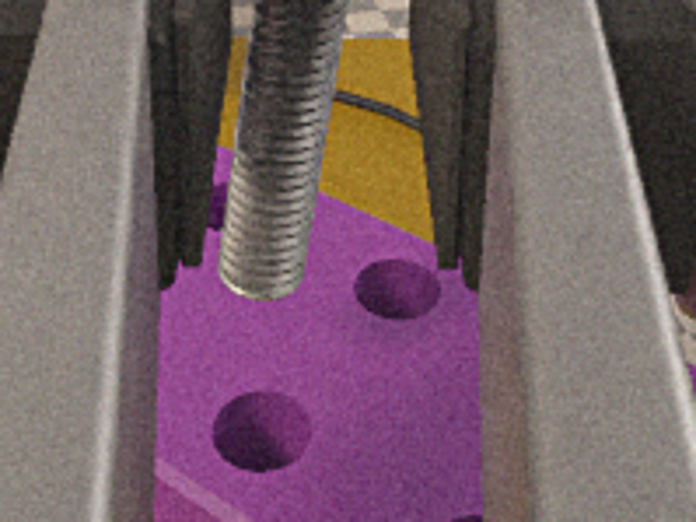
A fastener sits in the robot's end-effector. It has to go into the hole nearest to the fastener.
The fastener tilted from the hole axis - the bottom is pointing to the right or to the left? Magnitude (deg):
7° left

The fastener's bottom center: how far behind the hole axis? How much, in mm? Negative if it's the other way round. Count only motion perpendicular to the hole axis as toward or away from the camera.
7.3

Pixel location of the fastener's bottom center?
(260, 272)

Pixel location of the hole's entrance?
(262, 429)

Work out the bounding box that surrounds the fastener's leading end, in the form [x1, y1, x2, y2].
[218, 244, 302, 302]

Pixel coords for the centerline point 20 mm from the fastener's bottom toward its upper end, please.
(282, 123)

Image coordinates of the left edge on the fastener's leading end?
(218, 269)

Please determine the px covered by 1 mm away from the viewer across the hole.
7.2

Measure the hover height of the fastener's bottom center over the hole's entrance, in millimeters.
15.5

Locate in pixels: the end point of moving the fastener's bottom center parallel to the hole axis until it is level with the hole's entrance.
(261, 379)

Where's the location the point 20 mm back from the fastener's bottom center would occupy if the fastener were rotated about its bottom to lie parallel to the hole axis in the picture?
(258, 121)
